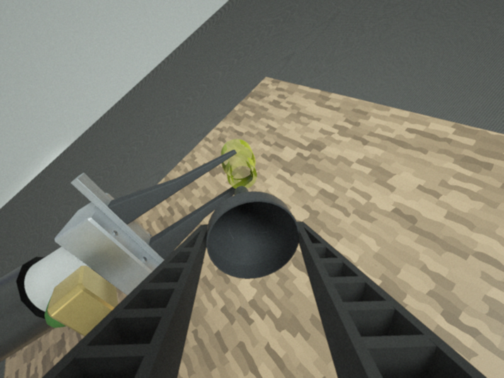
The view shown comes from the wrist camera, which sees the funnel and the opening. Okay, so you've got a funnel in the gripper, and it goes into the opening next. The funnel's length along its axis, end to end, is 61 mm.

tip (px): (241, 192)
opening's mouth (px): (242, 176)
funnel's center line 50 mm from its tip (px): (251, 230)
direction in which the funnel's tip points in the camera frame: [-0.14, -0.39, 0.91]
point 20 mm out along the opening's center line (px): (245, 187)
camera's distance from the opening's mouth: 19.6 cm
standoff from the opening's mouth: 2.5 cm
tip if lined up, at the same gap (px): (245, 190)
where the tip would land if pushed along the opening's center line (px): (238, 178)
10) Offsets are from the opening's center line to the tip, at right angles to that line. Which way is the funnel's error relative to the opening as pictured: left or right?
Left
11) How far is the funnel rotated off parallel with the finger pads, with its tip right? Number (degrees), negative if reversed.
-7.4
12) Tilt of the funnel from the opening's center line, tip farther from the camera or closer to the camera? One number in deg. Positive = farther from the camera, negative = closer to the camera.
3.7
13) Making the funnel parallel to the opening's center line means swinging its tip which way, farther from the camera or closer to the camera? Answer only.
closer
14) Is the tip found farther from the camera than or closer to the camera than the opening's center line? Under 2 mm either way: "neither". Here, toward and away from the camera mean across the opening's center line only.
neither
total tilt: 3.9 deg
